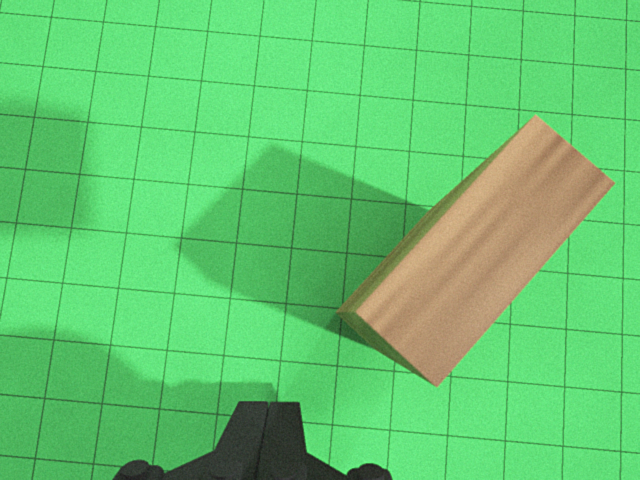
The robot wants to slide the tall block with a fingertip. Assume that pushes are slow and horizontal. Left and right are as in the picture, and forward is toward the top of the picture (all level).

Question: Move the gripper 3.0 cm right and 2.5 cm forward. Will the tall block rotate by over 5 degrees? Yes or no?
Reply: Yes
